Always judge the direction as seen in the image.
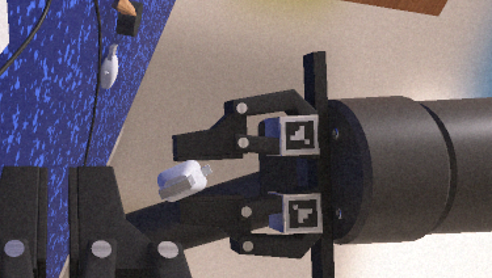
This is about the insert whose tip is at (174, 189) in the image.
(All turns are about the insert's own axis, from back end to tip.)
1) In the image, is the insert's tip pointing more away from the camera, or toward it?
toward
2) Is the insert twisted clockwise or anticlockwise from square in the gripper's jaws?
anticlockwise
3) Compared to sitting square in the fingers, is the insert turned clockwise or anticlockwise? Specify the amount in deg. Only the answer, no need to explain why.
anticlockwise, 22°
